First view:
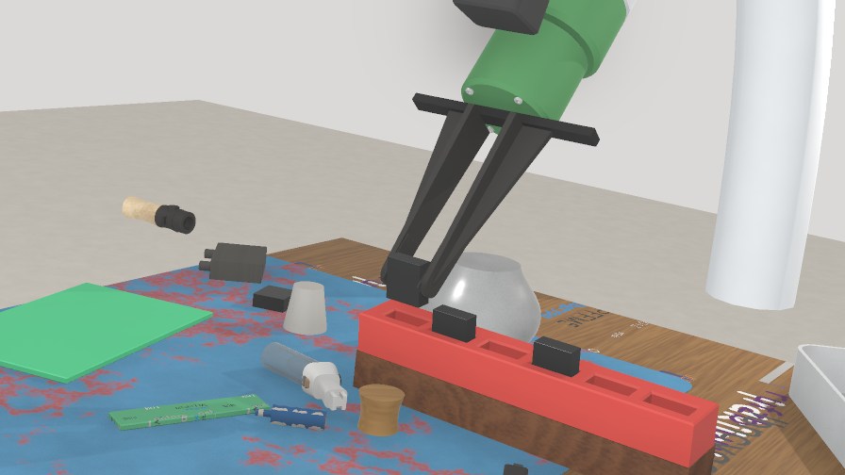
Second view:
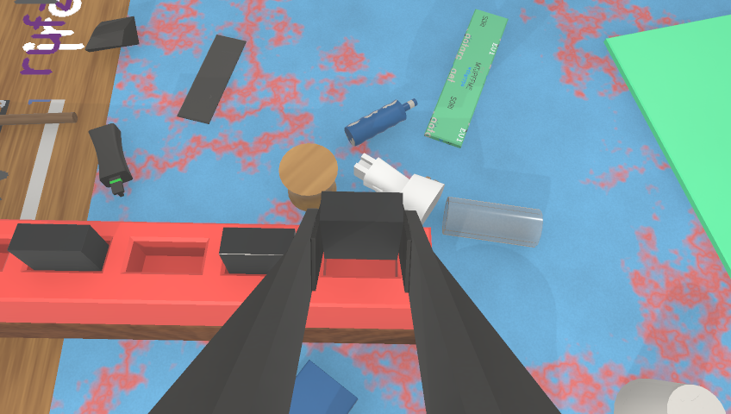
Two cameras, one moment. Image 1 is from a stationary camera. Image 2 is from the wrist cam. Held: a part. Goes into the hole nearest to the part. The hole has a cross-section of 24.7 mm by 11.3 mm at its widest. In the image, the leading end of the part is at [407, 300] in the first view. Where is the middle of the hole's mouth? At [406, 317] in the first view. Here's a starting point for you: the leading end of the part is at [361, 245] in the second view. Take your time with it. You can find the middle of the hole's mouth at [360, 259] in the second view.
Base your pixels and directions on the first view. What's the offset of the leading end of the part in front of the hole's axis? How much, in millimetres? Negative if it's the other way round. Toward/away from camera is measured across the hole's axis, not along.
0

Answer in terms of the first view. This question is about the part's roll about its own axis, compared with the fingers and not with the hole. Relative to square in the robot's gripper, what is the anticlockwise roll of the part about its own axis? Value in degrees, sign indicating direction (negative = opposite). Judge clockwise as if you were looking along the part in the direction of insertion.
0

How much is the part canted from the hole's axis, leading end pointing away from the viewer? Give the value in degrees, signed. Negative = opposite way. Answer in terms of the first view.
0

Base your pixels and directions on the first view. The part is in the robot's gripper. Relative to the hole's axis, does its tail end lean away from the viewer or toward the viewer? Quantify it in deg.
0 deg
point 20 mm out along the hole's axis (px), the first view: [407, 284]
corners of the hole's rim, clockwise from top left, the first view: [383, 314], [395, 308], [430, 319], [418, 325]
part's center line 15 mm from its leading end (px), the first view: [408, 275]
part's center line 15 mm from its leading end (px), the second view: [361, 223]
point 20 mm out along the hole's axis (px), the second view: [361, 231]
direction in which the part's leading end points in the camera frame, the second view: [-0.02, 0.50, 0.87]
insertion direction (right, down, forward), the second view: [-0.02, 0.50, 0.87]
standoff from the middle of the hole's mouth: 10 mm
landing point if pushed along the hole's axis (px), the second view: [360, 259]
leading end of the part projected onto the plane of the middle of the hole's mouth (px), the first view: [406, 317]

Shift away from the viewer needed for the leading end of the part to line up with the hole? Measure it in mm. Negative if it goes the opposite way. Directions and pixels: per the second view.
0
